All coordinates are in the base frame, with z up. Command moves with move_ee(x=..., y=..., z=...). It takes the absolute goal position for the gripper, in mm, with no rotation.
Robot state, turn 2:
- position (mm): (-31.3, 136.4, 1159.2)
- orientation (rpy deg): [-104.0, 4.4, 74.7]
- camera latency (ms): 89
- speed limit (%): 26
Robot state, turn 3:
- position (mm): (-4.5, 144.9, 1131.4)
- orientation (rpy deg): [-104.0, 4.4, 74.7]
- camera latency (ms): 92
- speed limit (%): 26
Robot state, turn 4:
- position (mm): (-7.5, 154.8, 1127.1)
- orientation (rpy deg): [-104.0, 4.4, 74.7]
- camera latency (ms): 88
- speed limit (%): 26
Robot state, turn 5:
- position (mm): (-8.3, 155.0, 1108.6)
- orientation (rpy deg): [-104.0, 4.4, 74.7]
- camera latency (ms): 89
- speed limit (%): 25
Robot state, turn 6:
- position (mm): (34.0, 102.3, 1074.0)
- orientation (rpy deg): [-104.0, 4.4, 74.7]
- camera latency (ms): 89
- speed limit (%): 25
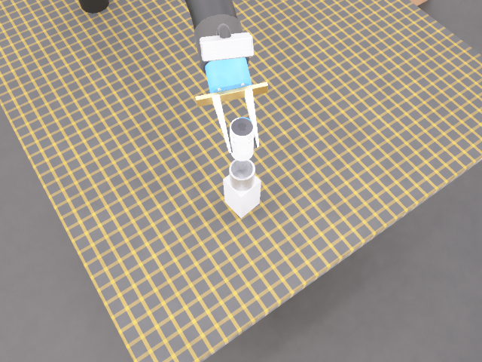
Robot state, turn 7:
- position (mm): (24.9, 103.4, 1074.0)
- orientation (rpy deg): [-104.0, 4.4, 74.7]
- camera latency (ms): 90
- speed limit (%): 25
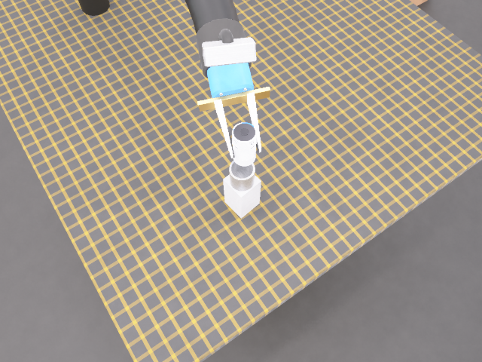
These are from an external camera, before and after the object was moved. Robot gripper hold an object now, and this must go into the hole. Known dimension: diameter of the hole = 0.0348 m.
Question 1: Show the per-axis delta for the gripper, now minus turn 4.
(32.4, -51.4, -53.1)
